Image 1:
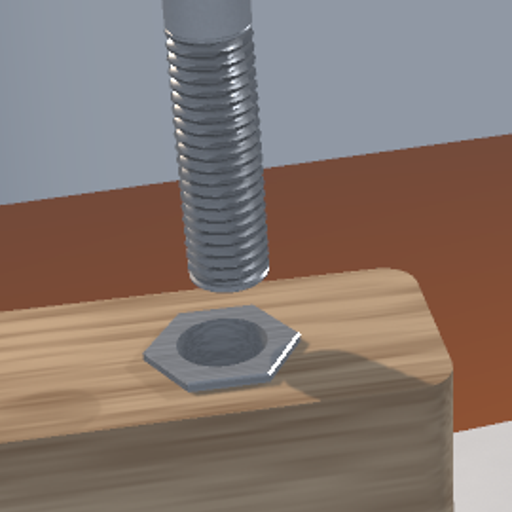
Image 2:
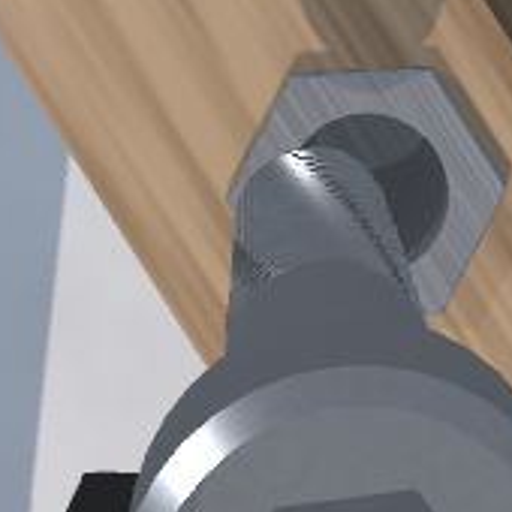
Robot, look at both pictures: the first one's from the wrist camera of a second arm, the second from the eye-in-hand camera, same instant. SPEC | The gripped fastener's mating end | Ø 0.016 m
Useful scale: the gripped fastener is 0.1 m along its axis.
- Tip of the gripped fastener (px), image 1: (229, 272)
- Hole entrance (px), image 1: (222, 341)
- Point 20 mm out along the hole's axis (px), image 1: (215, 249)
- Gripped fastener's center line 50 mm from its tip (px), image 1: (209, 33)
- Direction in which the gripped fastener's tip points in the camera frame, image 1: [0.02, 0.89, 0.45]
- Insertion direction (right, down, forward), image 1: [0.01, 0.92, 0.39]
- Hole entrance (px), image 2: (366, 195)
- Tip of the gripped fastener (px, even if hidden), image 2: (311, 223)
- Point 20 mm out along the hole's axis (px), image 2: (365, 237)
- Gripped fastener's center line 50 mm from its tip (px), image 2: (327, 356)
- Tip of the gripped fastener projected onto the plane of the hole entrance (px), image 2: (315, 198)
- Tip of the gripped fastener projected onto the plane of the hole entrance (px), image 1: (233, 327)
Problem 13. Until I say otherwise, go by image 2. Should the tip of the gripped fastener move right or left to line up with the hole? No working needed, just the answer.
Right
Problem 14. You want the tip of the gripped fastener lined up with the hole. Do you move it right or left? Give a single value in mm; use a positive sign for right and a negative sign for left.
5.5
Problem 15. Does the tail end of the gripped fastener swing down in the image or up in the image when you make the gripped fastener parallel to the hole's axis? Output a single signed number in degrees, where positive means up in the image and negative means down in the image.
-1
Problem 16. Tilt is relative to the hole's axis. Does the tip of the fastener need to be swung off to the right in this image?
Yes.
